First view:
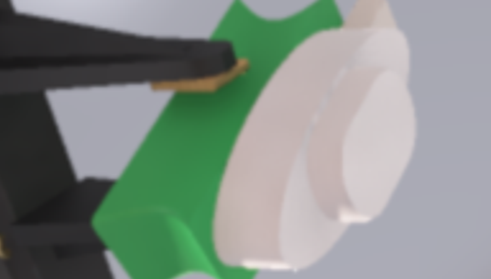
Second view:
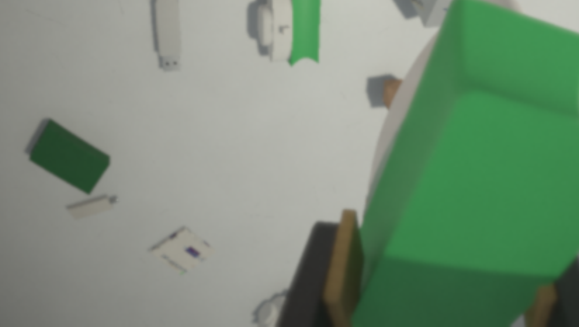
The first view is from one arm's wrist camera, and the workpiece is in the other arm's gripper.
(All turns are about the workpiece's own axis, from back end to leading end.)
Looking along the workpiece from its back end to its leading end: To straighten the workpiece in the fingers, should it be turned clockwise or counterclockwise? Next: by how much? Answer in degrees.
20° counterclockwise

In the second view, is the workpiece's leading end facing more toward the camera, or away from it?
away
